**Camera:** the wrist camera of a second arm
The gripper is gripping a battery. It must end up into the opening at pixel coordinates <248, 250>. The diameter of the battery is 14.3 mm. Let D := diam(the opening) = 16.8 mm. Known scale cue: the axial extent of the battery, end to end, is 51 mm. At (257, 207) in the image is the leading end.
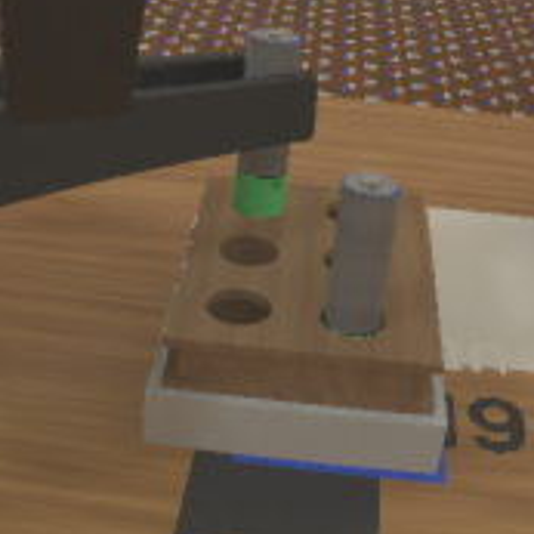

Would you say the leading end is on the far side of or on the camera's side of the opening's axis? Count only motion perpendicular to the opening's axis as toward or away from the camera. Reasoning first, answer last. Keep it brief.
Leading end at (257, 207), opening at (248, 250)
Gap along the axis ≈ 7.7 mm
Pushed straight in, it lands at (255, 231)
Its miss has a component of 19.8 px away from the camera
Scale that way ≈ 1.74 px/mm
Offset = 19.8 / 1.74 = 11.4 mm
So: Far side
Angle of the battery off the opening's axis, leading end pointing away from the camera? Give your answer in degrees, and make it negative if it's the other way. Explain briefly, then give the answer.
If it were straight, the battery would be seen about 63° from end-on
It's seen about 65° from end-on
Its top leans 65 - 63 = 2° away from the camera, so its leading end points towards the camera
So: -2
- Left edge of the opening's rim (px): (218, 248)
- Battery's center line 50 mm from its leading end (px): (274, 35)
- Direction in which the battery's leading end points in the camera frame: [-0.03, 0.91, 0.41]
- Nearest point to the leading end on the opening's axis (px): (250, 226)
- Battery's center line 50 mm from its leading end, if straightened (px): (269, 37)
